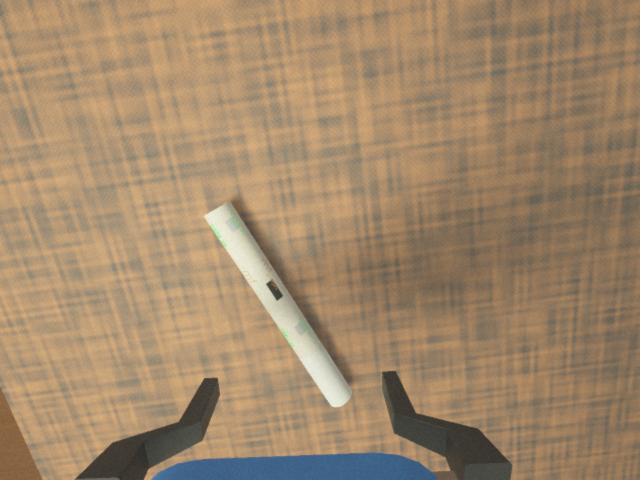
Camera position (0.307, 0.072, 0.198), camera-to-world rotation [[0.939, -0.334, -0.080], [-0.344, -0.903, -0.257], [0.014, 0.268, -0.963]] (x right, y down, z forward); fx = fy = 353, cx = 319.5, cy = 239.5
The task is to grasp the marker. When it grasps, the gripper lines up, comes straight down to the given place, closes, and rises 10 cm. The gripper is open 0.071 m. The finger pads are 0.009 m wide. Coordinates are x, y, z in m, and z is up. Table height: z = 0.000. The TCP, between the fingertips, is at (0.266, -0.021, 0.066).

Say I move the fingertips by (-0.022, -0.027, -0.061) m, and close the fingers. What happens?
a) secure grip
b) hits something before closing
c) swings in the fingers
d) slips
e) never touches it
a

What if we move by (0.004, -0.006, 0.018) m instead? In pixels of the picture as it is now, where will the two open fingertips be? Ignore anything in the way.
(221, 426) and (403, 419)

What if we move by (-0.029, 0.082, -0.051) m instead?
(127, 212) and (264, 207)

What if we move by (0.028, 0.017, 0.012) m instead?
(260, 349) and (444, 342)

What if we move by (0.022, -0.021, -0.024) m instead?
(288, 376) and (426, 370)

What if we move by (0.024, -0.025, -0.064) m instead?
(298, 338) and (411, 334)

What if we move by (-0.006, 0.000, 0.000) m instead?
(205, 391) and (368, 385)

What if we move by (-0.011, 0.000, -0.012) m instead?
(204, 376) and (355, 370)

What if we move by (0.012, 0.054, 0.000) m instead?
(189, 269) and (369, 262)
